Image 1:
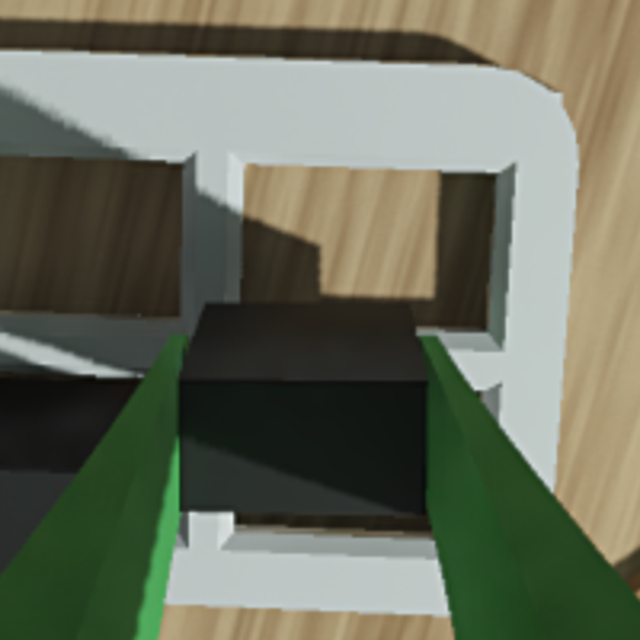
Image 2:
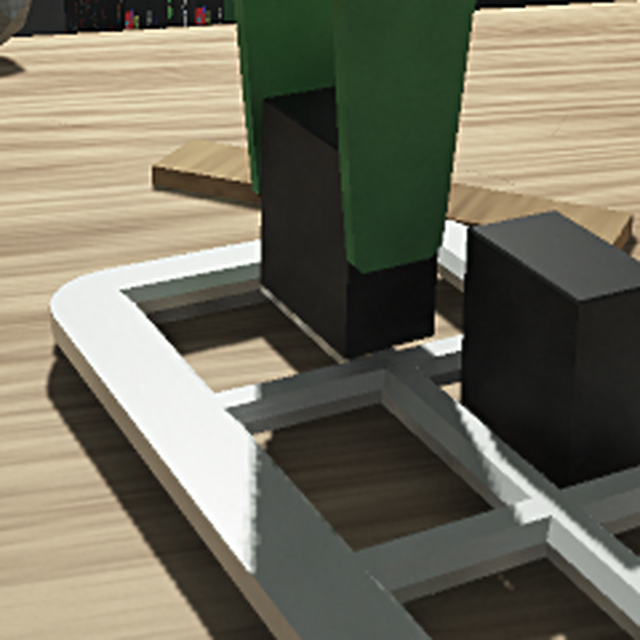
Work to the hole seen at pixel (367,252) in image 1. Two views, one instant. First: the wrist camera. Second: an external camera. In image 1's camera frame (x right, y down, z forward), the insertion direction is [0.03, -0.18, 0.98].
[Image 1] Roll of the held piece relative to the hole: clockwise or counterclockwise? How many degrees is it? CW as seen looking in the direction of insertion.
counterclockwise, 2°
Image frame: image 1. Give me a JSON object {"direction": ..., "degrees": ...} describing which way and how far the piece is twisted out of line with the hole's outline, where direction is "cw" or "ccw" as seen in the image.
{"direction": "ccw", "degrees": 2}
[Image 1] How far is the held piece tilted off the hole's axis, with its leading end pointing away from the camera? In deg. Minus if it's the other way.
0
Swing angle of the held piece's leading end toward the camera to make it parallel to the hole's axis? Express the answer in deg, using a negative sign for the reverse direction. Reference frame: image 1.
0
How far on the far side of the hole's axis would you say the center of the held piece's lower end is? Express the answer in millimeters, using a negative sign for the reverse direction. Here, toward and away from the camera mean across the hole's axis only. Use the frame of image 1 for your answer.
+13
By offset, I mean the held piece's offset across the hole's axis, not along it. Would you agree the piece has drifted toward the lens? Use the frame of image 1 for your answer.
No
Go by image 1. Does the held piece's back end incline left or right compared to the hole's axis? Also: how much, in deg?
left, 2°
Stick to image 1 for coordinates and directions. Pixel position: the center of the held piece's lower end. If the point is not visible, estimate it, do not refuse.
(307, 357)
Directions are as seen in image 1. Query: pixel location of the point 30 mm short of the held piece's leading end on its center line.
(302, 439)
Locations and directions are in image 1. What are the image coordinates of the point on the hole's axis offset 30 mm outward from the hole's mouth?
(382, 313)
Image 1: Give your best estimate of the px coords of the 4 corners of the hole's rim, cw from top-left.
(242, 165), (500, 174), (490, 337), (238, 328)
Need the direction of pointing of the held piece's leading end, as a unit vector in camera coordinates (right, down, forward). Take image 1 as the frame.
[0.05, -0.17, 0.98]
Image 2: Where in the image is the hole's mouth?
(240, 321)
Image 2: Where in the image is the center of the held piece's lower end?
(344, 311)
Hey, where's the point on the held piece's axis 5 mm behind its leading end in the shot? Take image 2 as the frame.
(345, 282)
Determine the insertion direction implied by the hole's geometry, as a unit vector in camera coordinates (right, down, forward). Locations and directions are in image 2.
[-0.02, 0.96, 0.26]
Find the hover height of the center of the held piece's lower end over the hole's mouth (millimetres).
2 mm
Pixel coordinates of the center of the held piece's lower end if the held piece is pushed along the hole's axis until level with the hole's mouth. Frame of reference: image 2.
(343, 323)
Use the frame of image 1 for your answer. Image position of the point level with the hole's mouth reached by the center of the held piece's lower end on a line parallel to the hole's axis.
(307, 353)
